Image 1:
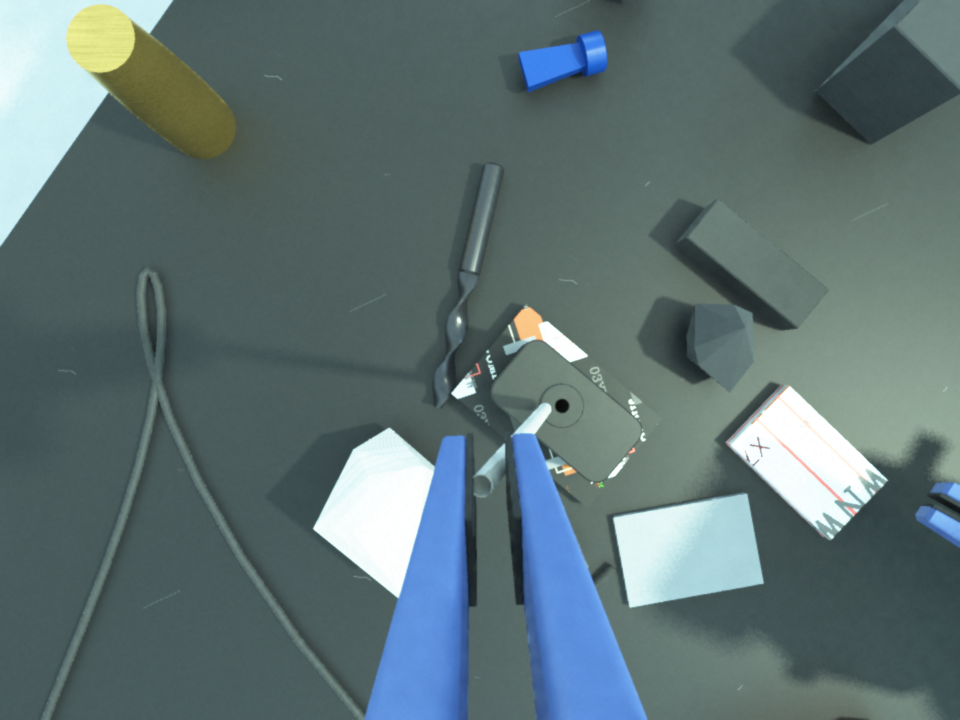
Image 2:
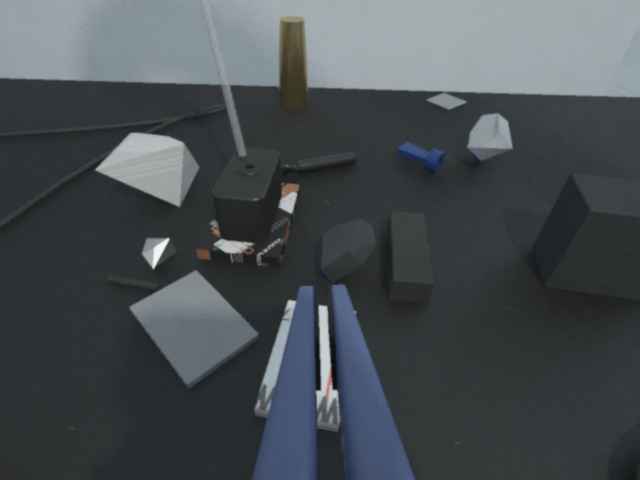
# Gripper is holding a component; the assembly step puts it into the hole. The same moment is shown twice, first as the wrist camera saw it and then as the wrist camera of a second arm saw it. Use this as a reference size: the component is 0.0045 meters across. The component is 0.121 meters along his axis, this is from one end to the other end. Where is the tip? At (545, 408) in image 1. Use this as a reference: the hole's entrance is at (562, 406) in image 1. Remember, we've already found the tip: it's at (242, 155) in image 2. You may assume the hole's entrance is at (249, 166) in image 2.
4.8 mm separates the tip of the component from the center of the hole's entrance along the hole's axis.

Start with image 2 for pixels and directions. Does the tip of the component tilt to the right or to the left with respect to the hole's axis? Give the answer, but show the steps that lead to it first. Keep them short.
Tip at (242, 155)
50 mm back along its center line: (220, 67)
If it were straight, that would be at (232, 70)
The difference has a component of 12.1 px to the left
At about 1.93 px/mm, that's 12.1 / 1.93 = 6.3 mm
Its rear end leans asin(6.3 / 50) = 7° that way, so its tip points to the right
Answer: right

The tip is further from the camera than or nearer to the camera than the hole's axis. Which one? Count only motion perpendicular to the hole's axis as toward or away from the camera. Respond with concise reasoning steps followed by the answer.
Tip at (242, 155), hole at (249, 166)
Gap along the axis ≈ 4.8 mm
Pushed straight in, it lands at (243, 162)
Its miss has a component of 5.1 px further from the camera
Scale that way ≈ 0.86 px/mm
Offset = 5.1 / 0.86 = 5.9 mm
Answer: further

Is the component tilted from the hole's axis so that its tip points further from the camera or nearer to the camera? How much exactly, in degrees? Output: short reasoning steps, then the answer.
Tip at (242, 155)
50 mm back along its center line: (220, 67)
If it were straight, that would be at (232, 70)
The difference has a component of 5.1 px further from the camera
At about 0.65 px/mm, that's 5.1 / 0.65 = 7.8 mm
Its rear end leans asin(7.8 / 50) = 9° that way, so its tip points nearer to the camera
Answer: nearer, 9°
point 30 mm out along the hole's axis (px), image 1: (573, 411)
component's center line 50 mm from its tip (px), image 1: (528, 429)
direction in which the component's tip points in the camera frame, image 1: [0.20, -0.05, 0.98]
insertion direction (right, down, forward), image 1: [0.00, 0.01, 1.00]
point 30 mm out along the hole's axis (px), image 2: (244, 119)
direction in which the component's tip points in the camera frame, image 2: [0.13, 0.82, 0.56]
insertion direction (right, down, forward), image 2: [-0.02, 0.75, 0.66]
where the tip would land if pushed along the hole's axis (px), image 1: (543, 408)
